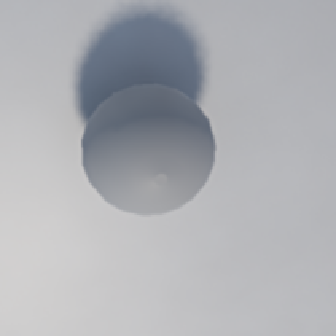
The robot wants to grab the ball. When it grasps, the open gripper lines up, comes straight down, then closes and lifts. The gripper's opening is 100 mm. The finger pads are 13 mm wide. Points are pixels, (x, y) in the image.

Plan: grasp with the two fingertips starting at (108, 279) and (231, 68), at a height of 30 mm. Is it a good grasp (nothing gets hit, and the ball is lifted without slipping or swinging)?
Yes.
